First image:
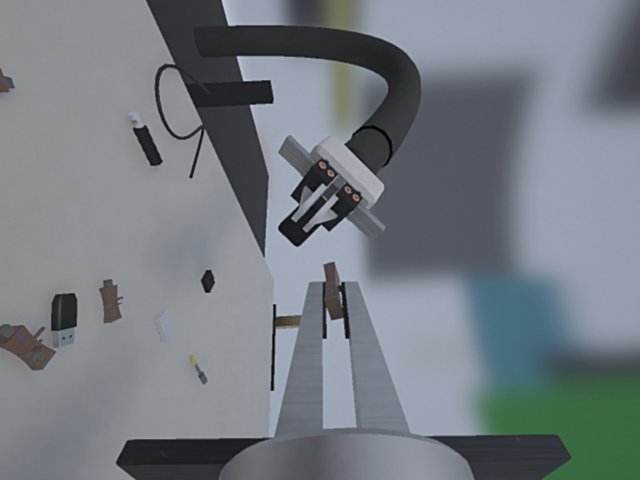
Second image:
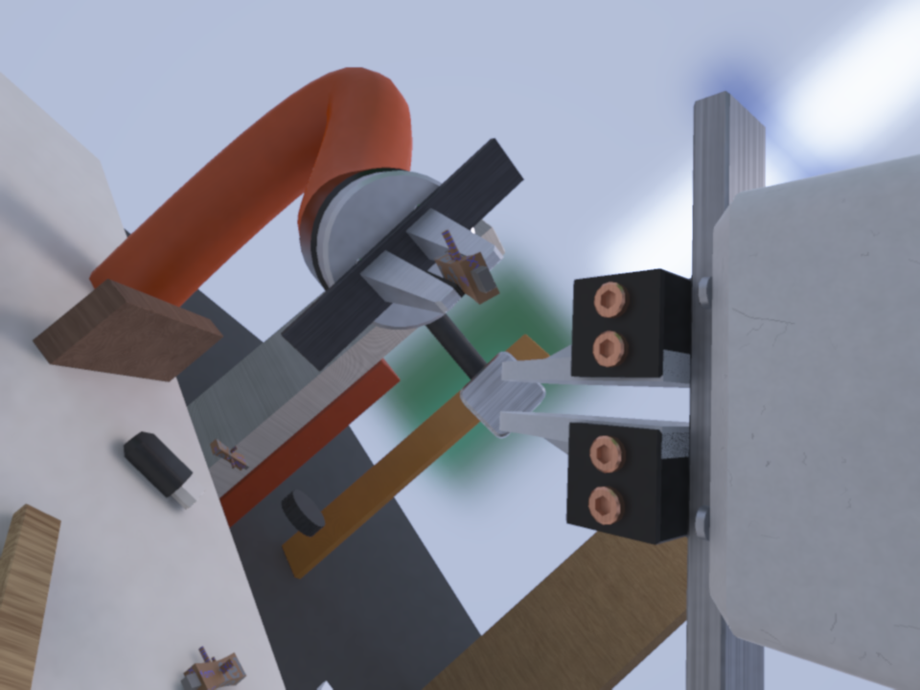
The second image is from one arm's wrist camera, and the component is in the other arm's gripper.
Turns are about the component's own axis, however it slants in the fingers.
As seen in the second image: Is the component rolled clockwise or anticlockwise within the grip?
clockwise
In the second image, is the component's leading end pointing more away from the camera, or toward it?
toward
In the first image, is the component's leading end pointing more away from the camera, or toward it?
away
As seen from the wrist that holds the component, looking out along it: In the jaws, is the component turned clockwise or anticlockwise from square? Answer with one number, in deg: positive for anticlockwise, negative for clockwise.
15
